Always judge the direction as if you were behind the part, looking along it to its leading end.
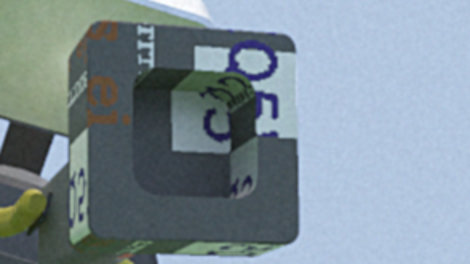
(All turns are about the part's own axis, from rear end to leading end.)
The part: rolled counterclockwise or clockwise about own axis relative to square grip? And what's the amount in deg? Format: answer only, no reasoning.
Clockwise, 16°
